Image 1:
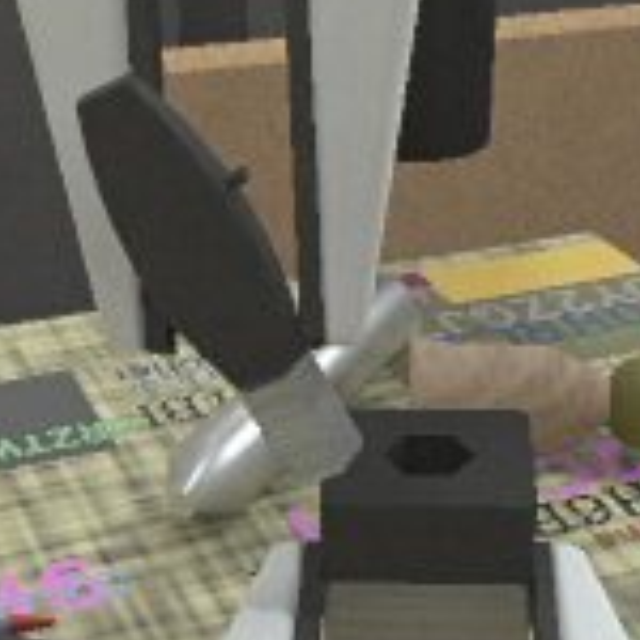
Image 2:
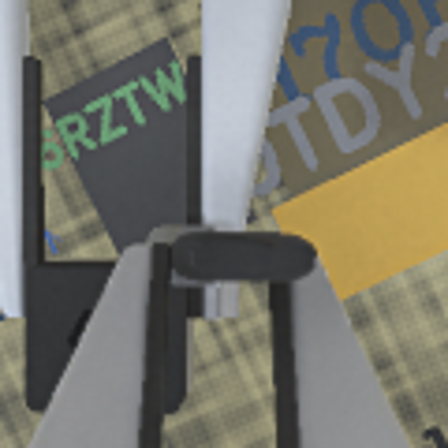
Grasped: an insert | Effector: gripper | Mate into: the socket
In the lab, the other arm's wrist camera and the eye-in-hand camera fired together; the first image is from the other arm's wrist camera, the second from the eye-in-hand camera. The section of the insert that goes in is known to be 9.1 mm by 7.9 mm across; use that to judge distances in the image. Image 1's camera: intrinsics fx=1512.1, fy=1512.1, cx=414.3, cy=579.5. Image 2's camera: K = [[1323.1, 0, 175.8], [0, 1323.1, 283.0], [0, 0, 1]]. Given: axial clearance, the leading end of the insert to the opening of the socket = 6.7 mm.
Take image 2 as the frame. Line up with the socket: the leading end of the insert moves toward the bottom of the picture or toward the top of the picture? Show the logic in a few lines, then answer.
Leading end at (167, 255), socket at (101, 340)
Gap along the axis ≈ 6.7 mm
Pushed straight in, it lands at (172, 252)
Its miss has a component of 88.2 px toward the top of the picture
Scale that way ≈ 6.74 px/mm
Offset = 88.2 / 6.74 = 13.1 mm
=> Down

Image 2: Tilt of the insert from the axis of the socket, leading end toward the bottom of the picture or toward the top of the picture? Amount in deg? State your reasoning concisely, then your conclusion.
Leading end at (167, 255)
30 mm back along its center line: (251, 257)
If it were straight, that would be at (141, 269)
The difference has a component of 11.4 px toward the top of the picture
At about 8.31 px/mm, that's 11.4 / 8.31 = 1.4 mm
Its rear end leans asin(1.4 / 30) = 3° that way, so its leading end points toward the bottom of the picture
=> 3 degrees down

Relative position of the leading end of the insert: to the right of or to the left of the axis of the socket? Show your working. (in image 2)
Leading end at (167, 255), socket at (101, 340)
Gap along the axis ≈ 6.7 mm
Pushed straight in, it lands at (172, 252)
Its miss has a component of 71.0 px to the right
Scale that way ≈ 6.71 px/mm
Offset = 71.0 / 6.71 = 10.6 mm
=> Right

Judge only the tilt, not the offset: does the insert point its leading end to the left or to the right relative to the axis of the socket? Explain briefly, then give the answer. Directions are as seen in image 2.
Leading end at (167, 255)
30 mm back along its center line: (251, 257)
If it were straight, that would be at (141, 269)
The difference has a component of 107.7 px to the right
At about 8.3 px/mm, that's 107.7 / 8.3 = 13.0 mm
Its rear end leans asin(13.0 / 30) = 26° that way, so its leading end points to the left
=> Left
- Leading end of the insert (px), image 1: (325, 459)
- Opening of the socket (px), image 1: (428, 454)
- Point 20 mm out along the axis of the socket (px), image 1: (431, 287)
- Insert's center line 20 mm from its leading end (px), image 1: (229, 298)
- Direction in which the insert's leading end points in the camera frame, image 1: [0.43, 0.73, 0.54]
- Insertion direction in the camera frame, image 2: [0.10, -0.08, 0.99]
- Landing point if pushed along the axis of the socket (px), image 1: (327, 514)
